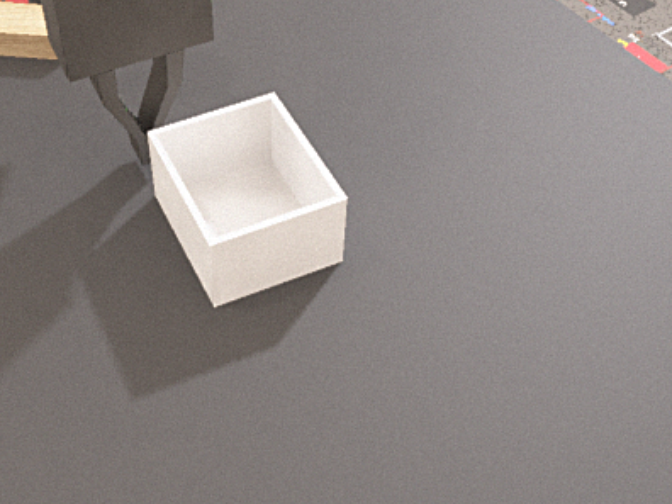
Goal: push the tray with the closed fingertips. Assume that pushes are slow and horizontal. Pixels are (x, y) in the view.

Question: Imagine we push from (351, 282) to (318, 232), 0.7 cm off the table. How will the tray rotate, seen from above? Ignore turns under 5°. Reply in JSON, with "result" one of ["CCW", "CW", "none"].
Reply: {"result": "CCW"}
